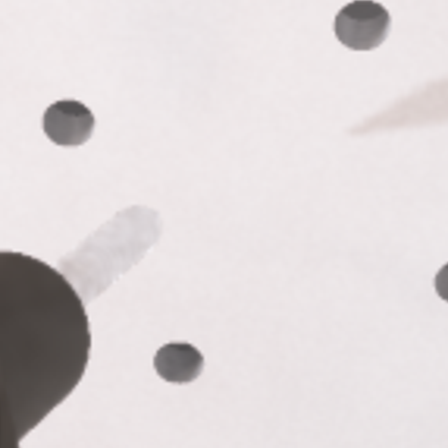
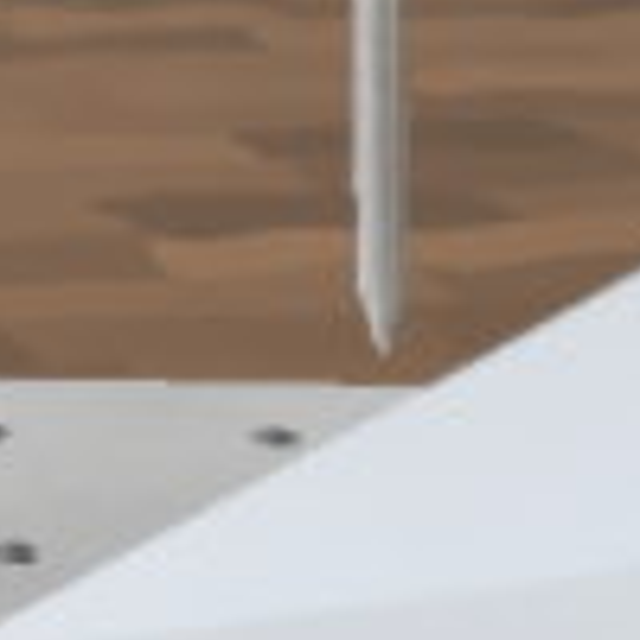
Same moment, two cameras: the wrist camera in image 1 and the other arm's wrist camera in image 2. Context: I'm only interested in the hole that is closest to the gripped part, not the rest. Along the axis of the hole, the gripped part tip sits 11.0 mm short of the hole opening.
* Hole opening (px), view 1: (68, 123)
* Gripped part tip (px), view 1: (156, 213)
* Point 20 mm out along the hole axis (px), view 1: (44, 234)
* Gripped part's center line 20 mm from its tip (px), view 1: (92, 266)
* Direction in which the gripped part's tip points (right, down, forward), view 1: [0.39, -0.30, 0.87]
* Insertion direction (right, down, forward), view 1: [0.19, -0.59, 0.79]
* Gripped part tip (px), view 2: (383, 355)
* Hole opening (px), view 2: (278, 437)
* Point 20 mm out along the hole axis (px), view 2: (304, 240)
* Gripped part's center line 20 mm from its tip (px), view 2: (380, 137)
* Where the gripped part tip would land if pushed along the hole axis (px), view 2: (367, 463)
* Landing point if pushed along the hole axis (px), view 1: (166, 153)
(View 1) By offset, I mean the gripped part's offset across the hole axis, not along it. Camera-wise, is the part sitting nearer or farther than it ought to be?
farther
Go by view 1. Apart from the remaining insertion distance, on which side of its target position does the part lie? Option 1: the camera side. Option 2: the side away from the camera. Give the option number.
2
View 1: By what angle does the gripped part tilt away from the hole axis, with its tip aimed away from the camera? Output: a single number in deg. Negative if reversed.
15
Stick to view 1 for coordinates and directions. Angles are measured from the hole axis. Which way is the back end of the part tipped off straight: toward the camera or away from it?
The back end is tipped toward the camera.
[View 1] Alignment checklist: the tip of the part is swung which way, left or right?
right
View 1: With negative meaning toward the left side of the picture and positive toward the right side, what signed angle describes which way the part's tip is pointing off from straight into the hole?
+14°
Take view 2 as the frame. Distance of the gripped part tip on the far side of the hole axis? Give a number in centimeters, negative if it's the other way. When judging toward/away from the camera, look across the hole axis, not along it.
-0.41
